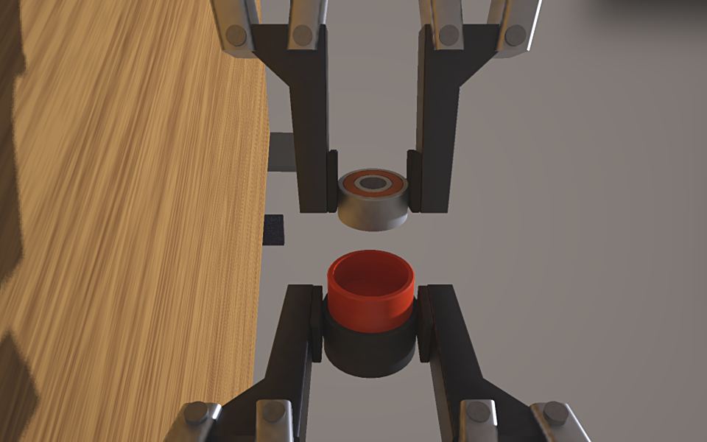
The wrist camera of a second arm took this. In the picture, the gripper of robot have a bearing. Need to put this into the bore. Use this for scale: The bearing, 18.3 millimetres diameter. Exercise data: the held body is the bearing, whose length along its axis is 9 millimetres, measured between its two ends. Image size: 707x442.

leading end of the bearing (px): (372, 213)
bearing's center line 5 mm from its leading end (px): (372, 196)
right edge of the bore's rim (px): (408, 273)
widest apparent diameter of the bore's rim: 76 px
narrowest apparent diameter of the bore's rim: 44 px
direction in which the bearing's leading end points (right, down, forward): [0.00, 0.86, 0.51]
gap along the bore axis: 10 mm
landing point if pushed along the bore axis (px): (371, 244)
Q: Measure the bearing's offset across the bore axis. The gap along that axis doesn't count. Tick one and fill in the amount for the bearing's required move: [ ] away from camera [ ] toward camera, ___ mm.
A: Toward camera, 13 mm
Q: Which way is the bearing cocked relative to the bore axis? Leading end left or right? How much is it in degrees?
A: 0°
